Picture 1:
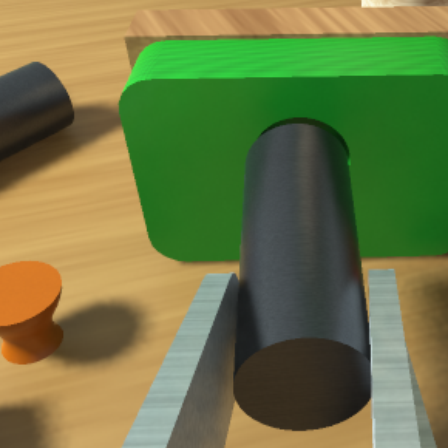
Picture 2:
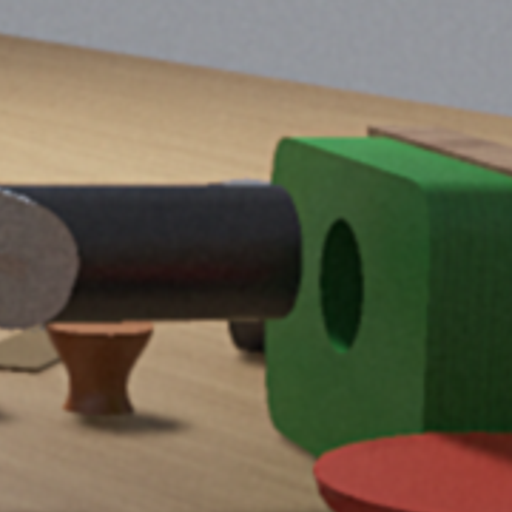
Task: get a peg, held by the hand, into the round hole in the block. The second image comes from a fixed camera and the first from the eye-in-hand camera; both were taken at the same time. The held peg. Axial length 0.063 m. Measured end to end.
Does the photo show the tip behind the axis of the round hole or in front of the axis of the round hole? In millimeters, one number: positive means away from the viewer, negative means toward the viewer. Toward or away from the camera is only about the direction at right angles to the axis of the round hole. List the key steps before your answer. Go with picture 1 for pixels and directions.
Picture 1: tip at (297, 167), round hole at (301, 158)
Picture 2: tip at (277, 252), round hole at (341, 285)
Let g be the gap along the axis, d the offset away from picture 1's camera, and s the offset to the right in picture 1
s ≈ -0.9 mm
In picture 1 it looks 2.1 mm out along the axis: 0.58 g + 0.82 d = 2.1
In picture 2 it looks 11.0 mm out along the axis: 0.94 g + 0.09 d - 0.32 s = 11.0
Solving: g = 12.0 mm, d = -5.9 mm
So: -5.9
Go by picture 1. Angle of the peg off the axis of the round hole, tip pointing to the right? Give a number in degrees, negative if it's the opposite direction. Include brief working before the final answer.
Tip at (297, 167)
50 mm back along its center line: (303, 328)
If it were straight, that would be at (282, 330)
The difference has a component of 20.4 px to the right
At about 5.63 px/mm, that's 20.4 / 5.63 = 3.6 mm
Its back end leans asin(3.6 / 50) = 4° that way, so its tip points to the left
So: -4
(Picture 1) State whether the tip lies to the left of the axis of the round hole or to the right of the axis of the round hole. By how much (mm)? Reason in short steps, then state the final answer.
Tip at (297, 167), round hole at (301, 158)
Gap along the axis ≈ 12.0 mm
Pushed straight in, it lands at (299, 138)
Its miss has a component of 3.5 px to the left
Scale that way ≈ 4.13 px/mm
Offset = 3.5 / 4.13 = 0.8 mm
So: left, 0.8 mm
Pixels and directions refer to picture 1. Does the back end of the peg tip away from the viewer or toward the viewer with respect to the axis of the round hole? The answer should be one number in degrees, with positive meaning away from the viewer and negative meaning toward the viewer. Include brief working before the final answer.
If it were straight, the peg would be seen about 36° from end-on
It's seen about 35° from end-on
Its back end leans 36 - 35 = 1° toward the viewer, so its tip points away from the viewer
So: -1
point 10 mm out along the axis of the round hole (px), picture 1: (299, 182)
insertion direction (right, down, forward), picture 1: [-0.04, -0.60, 0.80]
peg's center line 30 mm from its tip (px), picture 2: (113, 253)
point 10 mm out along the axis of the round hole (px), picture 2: (287, 285)
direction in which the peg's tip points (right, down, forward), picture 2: [0.88, -0.07, 0.48]
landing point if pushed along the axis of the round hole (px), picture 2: (342, 252)
